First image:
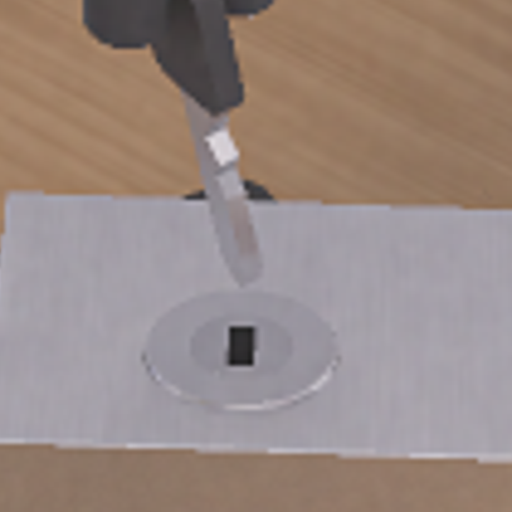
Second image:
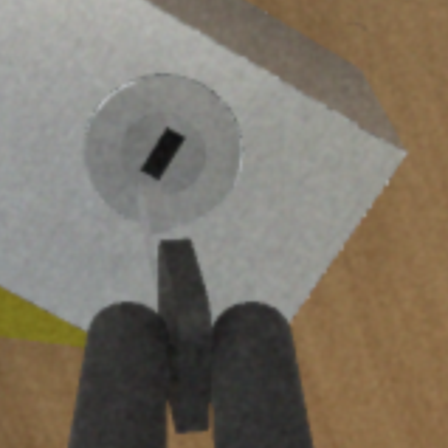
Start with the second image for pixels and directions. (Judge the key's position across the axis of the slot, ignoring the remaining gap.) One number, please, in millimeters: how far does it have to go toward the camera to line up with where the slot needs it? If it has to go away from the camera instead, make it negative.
+3.0 mm
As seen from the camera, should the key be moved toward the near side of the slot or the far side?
near
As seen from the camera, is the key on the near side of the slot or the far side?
far
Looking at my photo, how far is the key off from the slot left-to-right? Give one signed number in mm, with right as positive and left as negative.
-2.1 mm
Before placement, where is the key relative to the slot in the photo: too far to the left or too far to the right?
It's too far to the left.
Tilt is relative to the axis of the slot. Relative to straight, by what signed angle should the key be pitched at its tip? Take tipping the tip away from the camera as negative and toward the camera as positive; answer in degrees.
-7°
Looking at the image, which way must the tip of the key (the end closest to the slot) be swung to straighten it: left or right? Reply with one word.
right
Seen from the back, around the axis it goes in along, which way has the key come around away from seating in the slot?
Counterclockwise
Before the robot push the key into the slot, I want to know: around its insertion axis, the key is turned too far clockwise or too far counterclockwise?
Too far counterclockwise
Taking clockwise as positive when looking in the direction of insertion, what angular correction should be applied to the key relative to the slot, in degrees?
31°
